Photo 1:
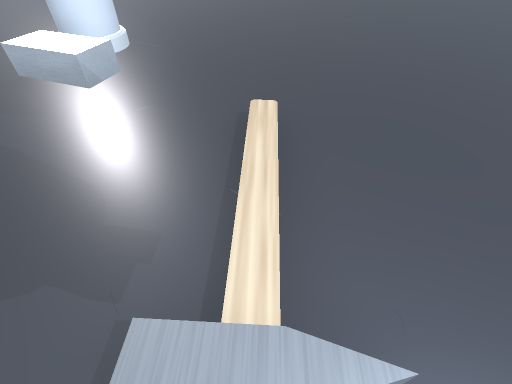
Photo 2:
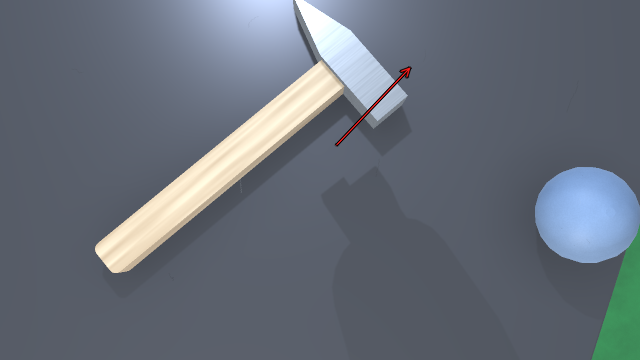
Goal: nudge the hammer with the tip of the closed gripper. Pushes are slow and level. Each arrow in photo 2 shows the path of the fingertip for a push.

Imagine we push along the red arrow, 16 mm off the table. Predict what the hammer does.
It slides, and turns counterclockwise by about 50° (seen from above).
